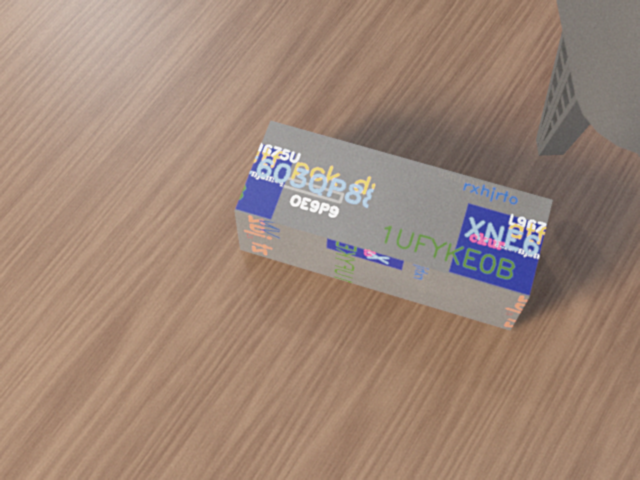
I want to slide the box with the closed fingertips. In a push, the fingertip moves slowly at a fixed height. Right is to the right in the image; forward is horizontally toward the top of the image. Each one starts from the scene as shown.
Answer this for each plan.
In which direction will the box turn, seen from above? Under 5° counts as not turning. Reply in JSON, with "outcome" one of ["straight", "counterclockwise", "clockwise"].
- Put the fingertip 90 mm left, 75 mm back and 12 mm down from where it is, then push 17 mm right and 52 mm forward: {"outcome": "clockwise"}
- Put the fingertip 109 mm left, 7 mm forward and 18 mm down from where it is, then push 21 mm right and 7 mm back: {"outcome": "straight"}
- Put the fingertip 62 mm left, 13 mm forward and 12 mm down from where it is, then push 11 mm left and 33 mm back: {"outcome": "counterclockwise"}
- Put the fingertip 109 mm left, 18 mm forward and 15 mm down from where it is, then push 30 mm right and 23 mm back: {"outcome": "straight"}
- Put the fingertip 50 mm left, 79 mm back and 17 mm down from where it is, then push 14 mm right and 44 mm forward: {"outcome": "counterclockwise"}
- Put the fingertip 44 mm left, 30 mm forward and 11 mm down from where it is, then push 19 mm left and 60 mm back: {"outcome": "counterclockwise"}
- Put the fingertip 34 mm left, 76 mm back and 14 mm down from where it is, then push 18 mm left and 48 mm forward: {"outcome": "counterclockwise"}
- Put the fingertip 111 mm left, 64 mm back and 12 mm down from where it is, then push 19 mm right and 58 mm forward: {"outcome": "clockwise"}
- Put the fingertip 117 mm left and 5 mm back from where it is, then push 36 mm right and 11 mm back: {"outcome": "straight"}
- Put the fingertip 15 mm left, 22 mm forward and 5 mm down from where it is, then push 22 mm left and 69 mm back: {"outcome": "clockwise"}
